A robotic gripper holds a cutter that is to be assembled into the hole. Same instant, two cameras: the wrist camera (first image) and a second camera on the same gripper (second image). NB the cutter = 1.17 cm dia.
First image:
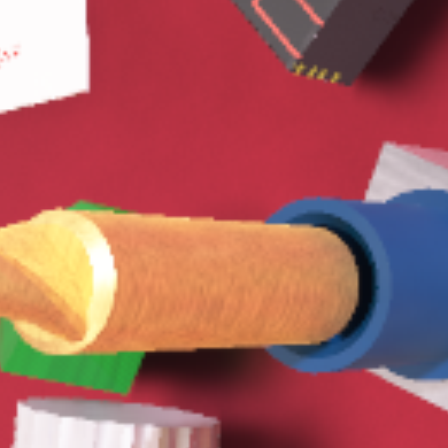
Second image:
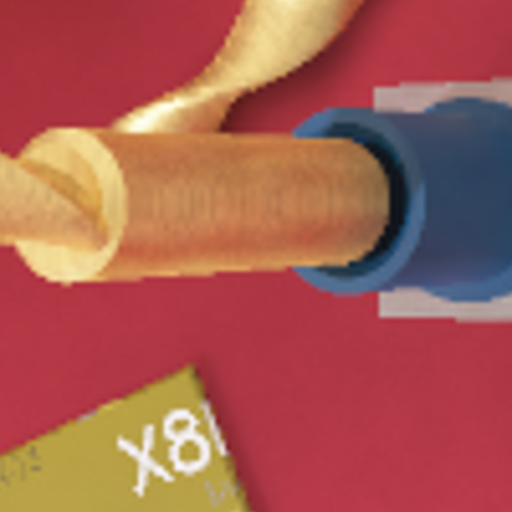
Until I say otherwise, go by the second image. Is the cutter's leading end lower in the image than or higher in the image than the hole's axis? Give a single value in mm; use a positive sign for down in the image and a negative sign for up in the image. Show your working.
Leading end at (342, 201), hole at (344, 200)
Gap along the axis ≈ 0.2 mm
Pushed straight in, it lands at (343, 201)
Its miss has a component of 0.5 px down in the image
Scale that way ≈ 10.66 px/mm
Offset = 0.5 / 10.66 = 0.0 mm
So: 0.0

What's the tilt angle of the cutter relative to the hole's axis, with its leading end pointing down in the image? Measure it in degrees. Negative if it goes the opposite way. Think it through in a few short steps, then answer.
Leading end at (342, 201)
30 mm back along its center line: (134, 204)
If it were straight, that would be at (133, 201)
The difference has a component of 2.5 px down in the image
At about 12.66 px/mm, that's 2.5 / 12.66 = 0.2 mm
Its tail end leans asin(0.2 / 30) = 0° that way
So: 0

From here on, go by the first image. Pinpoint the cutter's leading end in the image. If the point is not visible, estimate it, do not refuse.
(315, 285)

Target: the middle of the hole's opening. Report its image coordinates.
(315, 285)

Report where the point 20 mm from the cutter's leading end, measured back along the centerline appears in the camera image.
(193, 283)

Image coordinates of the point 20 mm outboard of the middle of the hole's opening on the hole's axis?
(194, 285)

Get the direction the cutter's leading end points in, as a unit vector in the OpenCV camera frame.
[0.47, 0.01, 0.88]

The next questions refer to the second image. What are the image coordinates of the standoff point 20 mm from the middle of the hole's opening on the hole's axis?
(213, 200)

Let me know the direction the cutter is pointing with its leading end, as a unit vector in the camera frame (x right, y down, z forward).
[0.47, -0.01, 0.89]

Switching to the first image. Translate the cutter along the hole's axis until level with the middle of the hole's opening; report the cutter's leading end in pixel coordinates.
(316, 285)

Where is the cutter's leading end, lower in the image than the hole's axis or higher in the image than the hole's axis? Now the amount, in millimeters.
0.0 mm

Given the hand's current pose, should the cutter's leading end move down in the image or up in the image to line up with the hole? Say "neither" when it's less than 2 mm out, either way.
neither
